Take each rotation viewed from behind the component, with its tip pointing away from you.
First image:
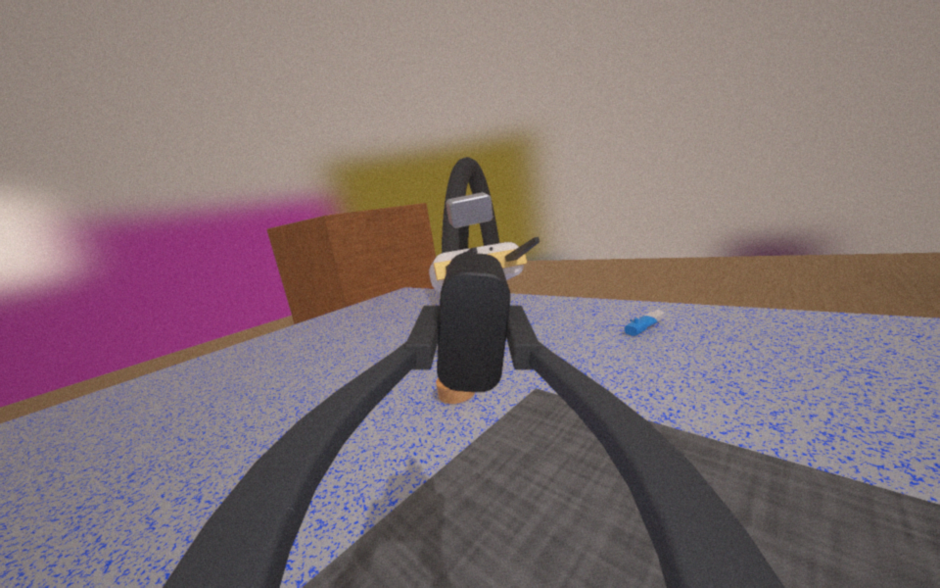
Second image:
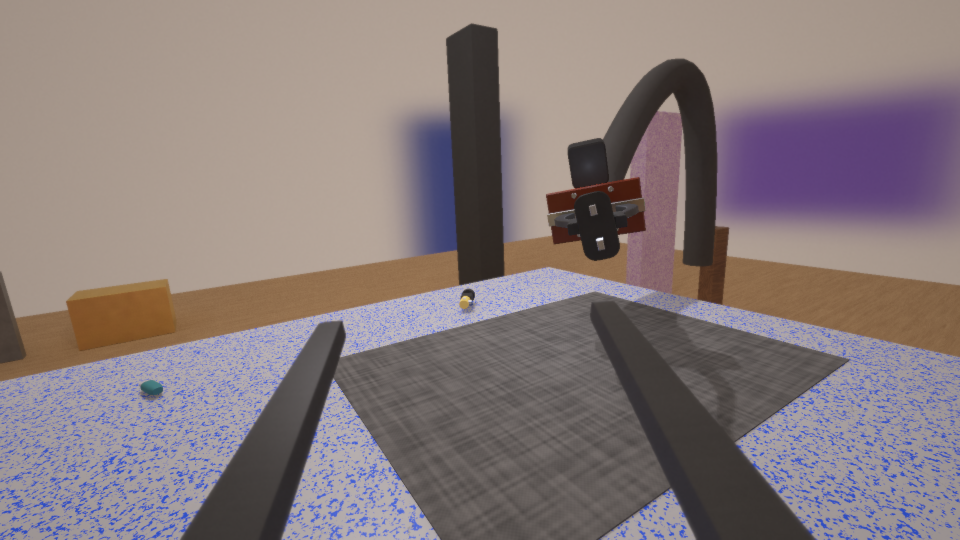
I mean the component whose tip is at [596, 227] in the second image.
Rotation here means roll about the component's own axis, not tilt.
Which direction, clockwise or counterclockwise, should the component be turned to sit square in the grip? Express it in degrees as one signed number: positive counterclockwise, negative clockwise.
4
